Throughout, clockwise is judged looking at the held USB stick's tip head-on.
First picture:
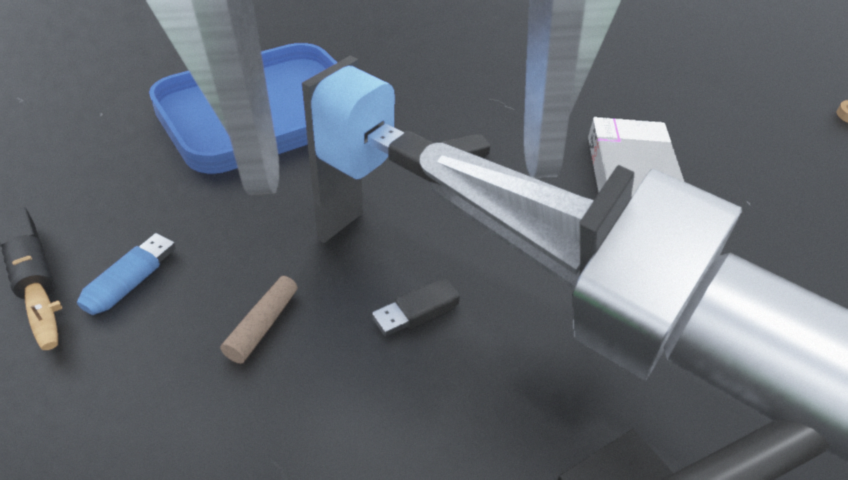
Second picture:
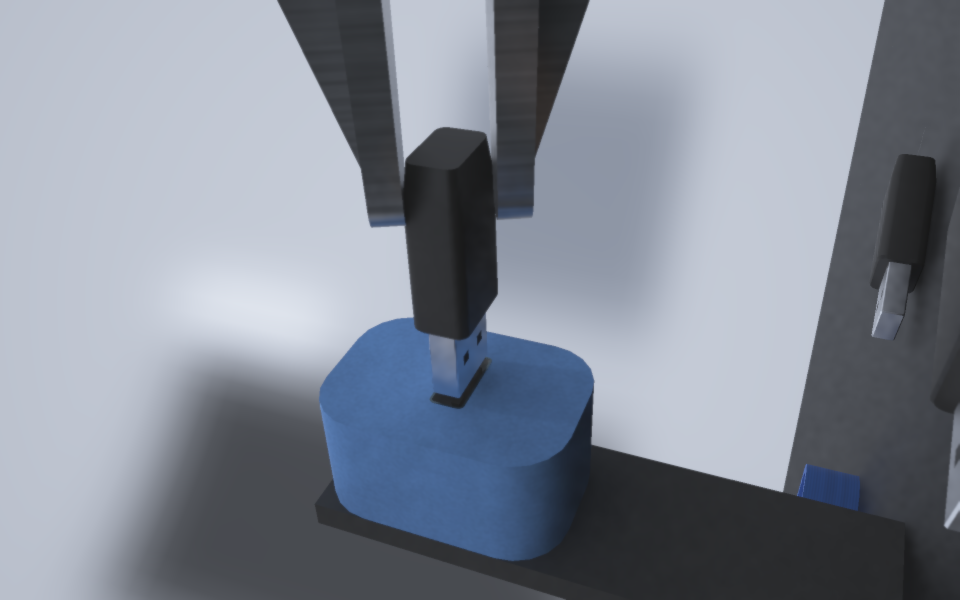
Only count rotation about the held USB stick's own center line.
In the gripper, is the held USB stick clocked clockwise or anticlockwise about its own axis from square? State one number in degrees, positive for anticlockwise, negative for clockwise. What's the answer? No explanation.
+25
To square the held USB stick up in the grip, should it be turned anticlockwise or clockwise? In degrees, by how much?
clockwise, 25°
